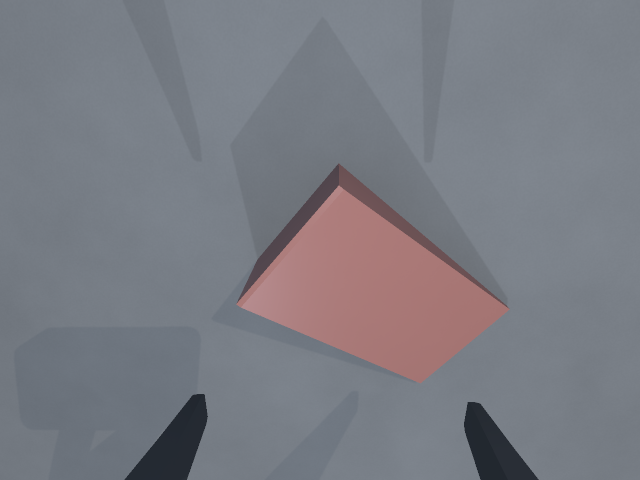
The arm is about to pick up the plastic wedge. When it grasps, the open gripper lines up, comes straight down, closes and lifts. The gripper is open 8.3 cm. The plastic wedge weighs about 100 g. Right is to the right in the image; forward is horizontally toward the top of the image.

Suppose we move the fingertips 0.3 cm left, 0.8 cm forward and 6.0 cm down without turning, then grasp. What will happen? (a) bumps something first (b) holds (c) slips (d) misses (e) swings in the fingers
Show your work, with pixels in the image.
Open fingertips: (238, 292) and (419, 295)
Their height above the table: -0.2 cm
Way in: a finger hits the plastic wedge at (429, 307).
Answer: a

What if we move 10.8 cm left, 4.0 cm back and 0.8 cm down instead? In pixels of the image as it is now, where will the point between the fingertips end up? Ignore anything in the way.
(55, 462)
